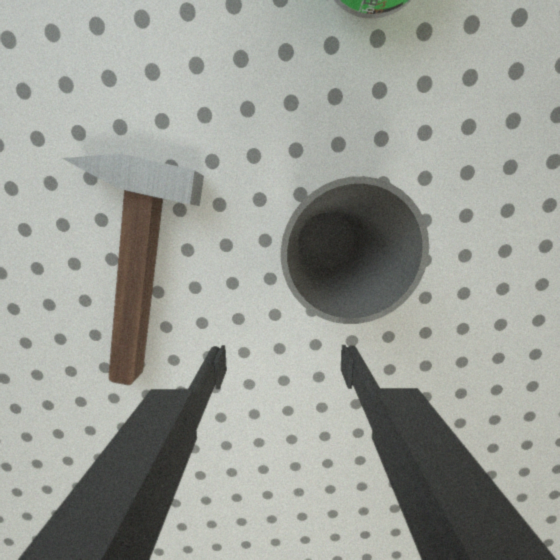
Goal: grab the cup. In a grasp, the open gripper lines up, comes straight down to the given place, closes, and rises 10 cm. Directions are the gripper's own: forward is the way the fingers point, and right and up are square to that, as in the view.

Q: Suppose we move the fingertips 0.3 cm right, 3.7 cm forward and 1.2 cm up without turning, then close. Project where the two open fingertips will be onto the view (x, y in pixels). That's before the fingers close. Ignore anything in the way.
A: (240, 315) and (333, 314)

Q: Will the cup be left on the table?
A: Yes.
